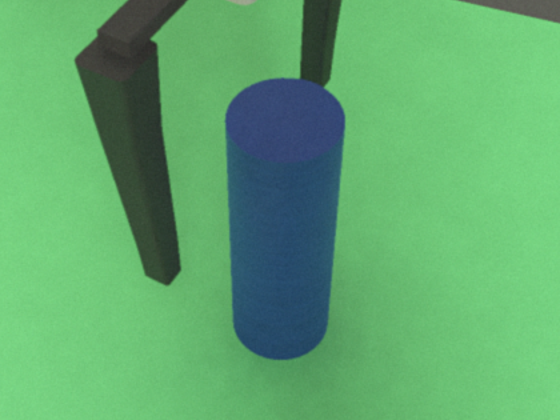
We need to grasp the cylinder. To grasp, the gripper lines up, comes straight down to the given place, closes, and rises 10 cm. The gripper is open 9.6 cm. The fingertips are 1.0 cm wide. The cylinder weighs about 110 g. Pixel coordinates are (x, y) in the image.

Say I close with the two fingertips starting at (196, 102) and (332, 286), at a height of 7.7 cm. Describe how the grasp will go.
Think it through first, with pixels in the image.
Way in: clear.
The fingers overlap it by 3.5 cm from their tips.
Width at the pads: 3.8 cm
Once gripped, the pads press on it about 10° from head-on.
Weight: about 110 g
Center of mass: (282, 231), 0.6 cm horizontally from the middle of where it's gripped
The pads can hold that.
Answer: It's held firmly, and lifts cleanly.
